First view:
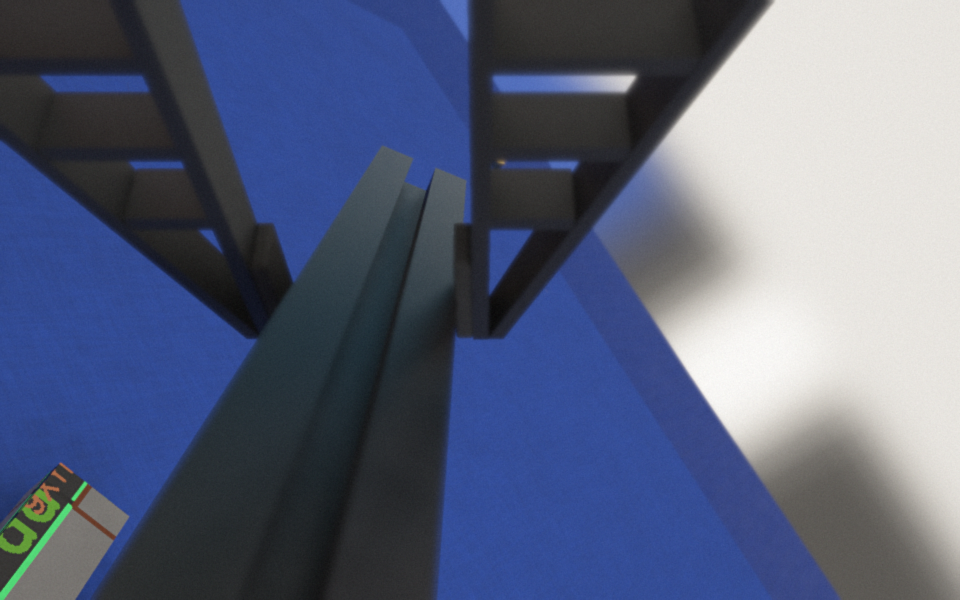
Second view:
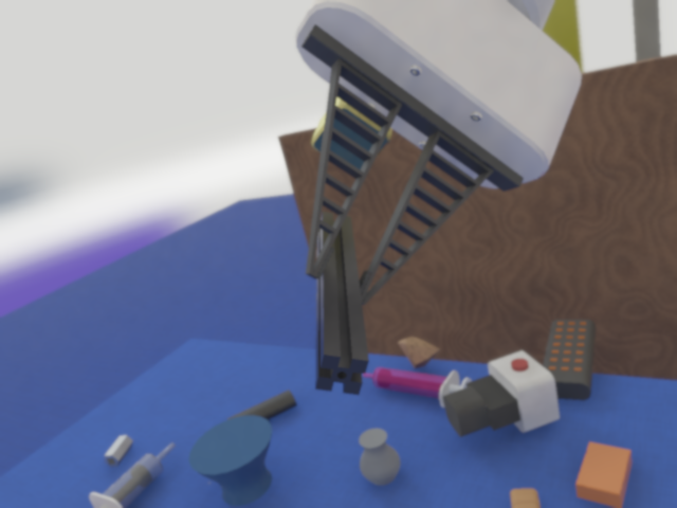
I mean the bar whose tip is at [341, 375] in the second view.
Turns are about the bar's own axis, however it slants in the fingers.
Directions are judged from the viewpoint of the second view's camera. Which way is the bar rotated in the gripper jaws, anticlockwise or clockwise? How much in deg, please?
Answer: anticlockwise, 22.9°

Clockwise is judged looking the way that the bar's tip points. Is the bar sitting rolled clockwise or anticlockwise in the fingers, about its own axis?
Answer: clockwise

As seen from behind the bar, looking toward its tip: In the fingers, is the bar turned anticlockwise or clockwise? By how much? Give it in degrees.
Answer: clockwise, 22.9°
